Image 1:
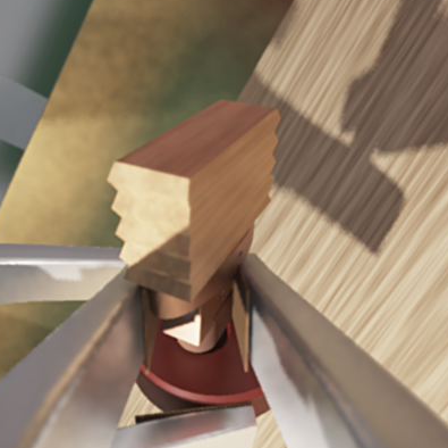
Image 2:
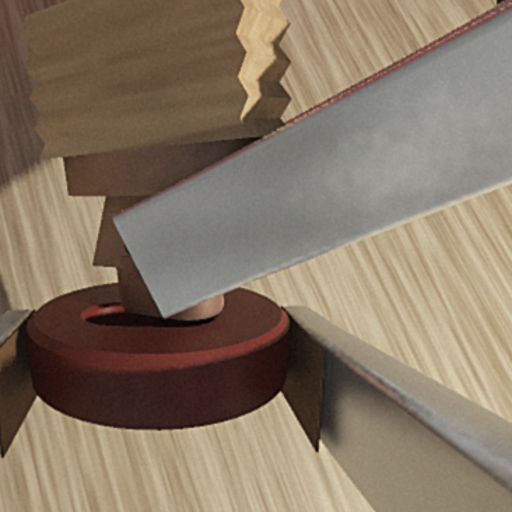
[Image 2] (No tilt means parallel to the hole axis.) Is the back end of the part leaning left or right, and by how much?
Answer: Left, 4°
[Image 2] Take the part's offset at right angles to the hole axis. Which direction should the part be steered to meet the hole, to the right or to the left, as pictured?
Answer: It should be steered to the left.
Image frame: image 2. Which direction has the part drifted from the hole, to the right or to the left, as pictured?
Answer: It has drifted to the right.
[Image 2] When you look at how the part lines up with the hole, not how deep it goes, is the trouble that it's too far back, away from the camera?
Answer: Yes
